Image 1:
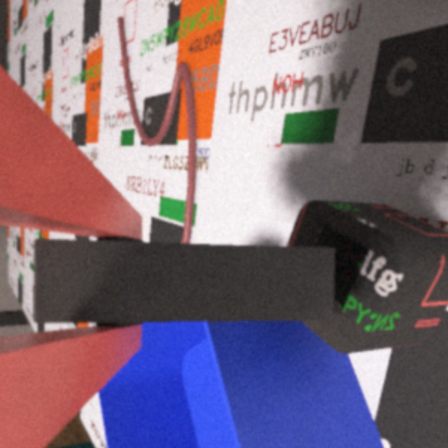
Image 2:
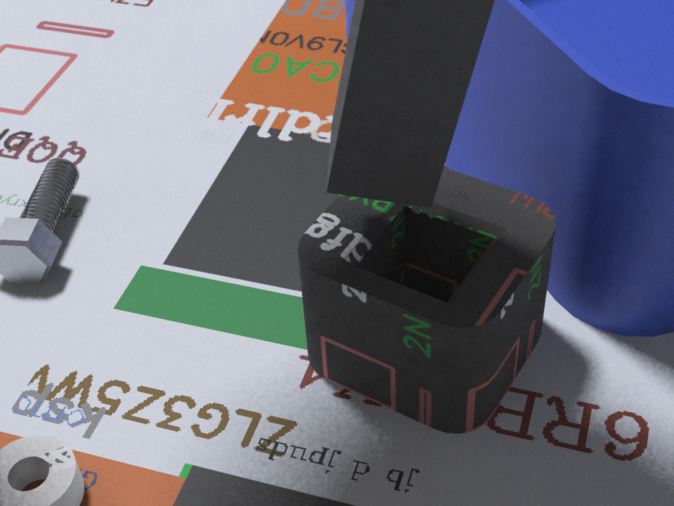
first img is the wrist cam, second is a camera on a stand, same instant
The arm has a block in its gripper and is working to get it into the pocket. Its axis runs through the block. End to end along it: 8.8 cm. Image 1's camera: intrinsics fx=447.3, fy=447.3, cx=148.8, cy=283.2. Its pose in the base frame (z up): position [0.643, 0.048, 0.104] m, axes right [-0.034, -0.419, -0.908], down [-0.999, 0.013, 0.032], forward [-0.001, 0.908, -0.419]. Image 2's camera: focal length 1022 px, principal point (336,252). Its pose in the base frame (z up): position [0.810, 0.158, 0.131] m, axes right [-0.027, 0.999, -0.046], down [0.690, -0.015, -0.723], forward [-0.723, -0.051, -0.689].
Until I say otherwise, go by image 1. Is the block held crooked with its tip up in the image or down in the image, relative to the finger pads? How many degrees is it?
0°

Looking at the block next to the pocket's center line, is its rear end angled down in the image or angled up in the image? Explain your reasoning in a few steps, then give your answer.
Tip at (314,283)
50 mm back along its center line: (164,282)
If it were straight, that would be at (178,289)
The difference has a component of 7.1 px up in the image
At about 3.49 px/mm, that's 7.1 / 3.49 = 2.0 mm
Its rear end leans asin(2.0 / 50) = 2° that way, so its tip points down in the image
Answer: Up

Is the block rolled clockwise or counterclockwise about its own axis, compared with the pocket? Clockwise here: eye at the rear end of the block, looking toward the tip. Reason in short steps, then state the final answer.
Across its tip, its midline runs from (314,315) to (314,252)
Matched to the pocket, that would run from (305,310) to (324,255)
So it's rolled about 29° counterclockwise
Answer: Counterclockwise

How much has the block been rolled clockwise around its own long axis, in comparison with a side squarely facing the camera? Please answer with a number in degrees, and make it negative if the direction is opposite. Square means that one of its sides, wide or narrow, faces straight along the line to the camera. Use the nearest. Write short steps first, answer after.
Across its tip, its midline runs from (314,315) to (314,252)
Square to the camera, that would run from (314,315) to (314,252)
So it's rolled about 0°
Answer: 0

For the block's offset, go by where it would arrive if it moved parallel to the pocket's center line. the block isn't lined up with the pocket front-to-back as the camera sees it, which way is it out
forward, toward the camera

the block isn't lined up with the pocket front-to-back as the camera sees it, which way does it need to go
back, away from the camera

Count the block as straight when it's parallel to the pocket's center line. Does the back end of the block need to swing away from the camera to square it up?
No

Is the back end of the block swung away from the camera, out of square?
Yes

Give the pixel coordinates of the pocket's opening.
(328,264)

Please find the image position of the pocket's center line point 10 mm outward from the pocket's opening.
(307,264)

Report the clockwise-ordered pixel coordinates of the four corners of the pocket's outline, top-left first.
(318,222), (365,249), (339,308), (297,277)

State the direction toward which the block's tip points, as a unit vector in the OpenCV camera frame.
[0.97, 0.01, 0.23]

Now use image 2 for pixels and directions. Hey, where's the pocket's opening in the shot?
(424,245)

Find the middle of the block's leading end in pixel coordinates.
(379,167)

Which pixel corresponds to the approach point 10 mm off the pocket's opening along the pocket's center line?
(425,210)

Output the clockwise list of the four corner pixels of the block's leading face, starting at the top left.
(333,129), (426,143), (427,207), (328,193)

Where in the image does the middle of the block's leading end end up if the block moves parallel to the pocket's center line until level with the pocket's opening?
(380,225)

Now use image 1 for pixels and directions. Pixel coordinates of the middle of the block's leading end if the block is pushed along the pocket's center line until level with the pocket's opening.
(351,282)

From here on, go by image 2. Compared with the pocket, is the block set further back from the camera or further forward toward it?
Further back

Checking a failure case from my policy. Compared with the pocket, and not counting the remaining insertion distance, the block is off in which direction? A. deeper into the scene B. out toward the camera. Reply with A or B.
A
